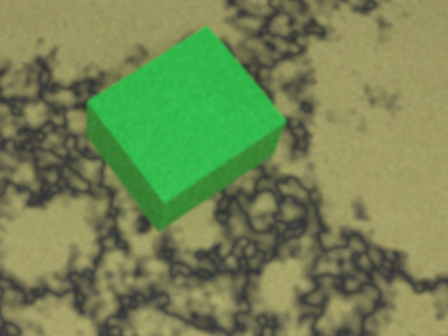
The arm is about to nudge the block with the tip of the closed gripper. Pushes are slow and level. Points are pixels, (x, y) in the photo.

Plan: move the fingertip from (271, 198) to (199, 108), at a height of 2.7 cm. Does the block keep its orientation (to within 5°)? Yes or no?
No
